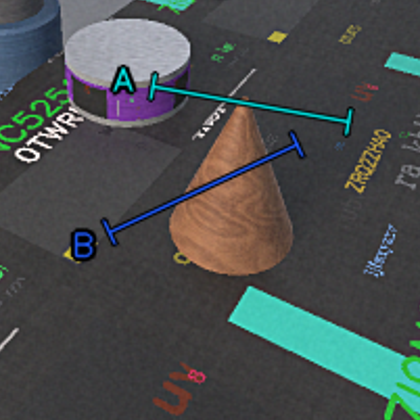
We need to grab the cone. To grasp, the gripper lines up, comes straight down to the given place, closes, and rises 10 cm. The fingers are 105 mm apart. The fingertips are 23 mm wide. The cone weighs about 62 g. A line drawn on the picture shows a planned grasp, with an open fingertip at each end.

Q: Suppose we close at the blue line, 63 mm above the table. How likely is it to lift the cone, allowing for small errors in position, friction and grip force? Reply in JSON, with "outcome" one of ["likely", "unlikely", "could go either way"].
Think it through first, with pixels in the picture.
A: Open fingertips: [109, 232] and [297, 144]
Way in: clear.
The fingers overlap it by 2 mm from their tips.
They only catch its edge, so the first finger pushes it aside.
Answer: {"outcome": "unlikely"}
